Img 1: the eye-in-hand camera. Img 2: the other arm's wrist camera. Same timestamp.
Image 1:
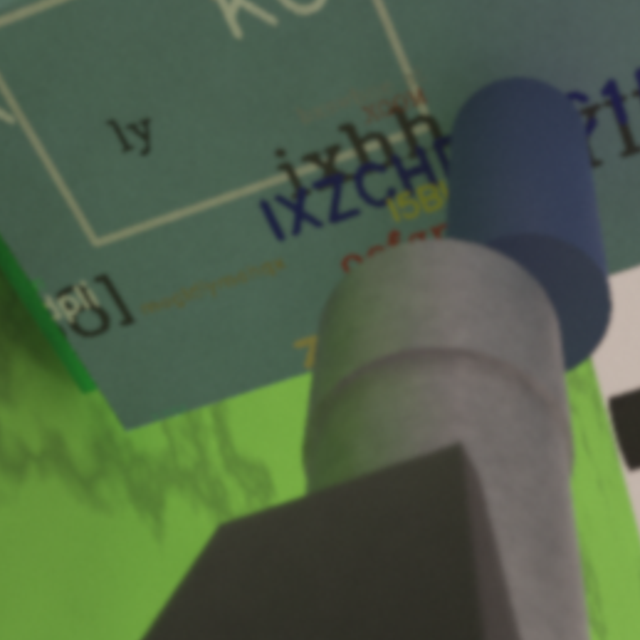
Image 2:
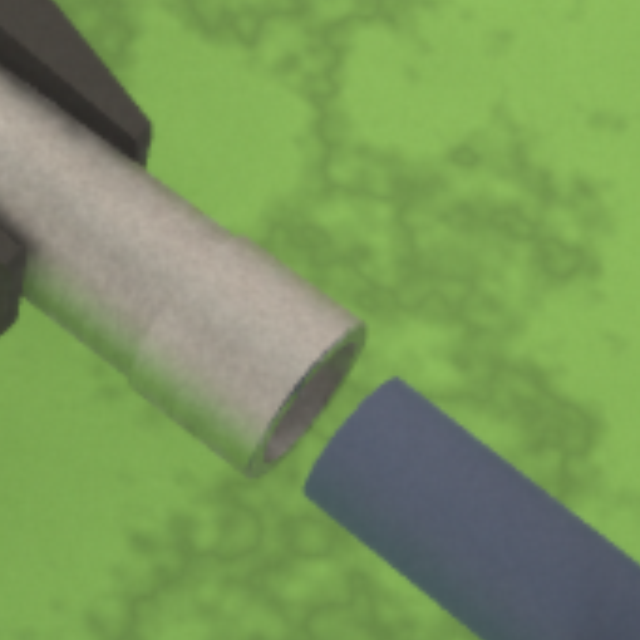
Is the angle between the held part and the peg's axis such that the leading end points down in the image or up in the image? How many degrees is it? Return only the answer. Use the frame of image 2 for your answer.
Up, 2°
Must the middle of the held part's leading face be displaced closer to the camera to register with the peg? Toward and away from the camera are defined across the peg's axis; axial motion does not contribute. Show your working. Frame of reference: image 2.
Image 2: leading end at (309, 403), peg at (352, 437)
Image 1: leading end at (438, 343), peg at (526, 310)
Let g be the gap along the axis, d the offset away from image 2's camera, and s the offset downward in image 2
s ≈ 0.0 mm
In image 2 it looks 4.9 mm out along the axis: 0.98 g - 0.2 d = 4.9
In image 1 it looks -6.8 mm across the axis (right is positive): -0.99 d - 0.17 s = -6.8
Solving: g = 6.4 mm, d = 6.9 mm
So: Yes
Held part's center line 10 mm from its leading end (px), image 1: (438, 422)
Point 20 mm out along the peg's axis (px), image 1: (534, 458)
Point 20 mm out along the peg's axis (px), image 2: (182, 302)
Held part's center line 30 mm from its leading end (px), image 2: (62, 217)
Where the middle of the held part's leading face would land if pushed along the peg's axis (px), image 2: (364, 446)
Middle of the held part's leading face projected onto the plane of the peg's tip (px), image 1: (441, 301)
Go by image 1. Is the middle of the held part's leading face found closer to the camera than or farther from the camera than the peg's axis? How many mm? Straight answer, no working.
Closer, 0.8 mm
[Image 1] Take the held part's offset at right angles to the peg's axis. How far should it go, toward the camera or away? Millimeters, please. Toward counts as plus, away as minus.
-0.8 mm
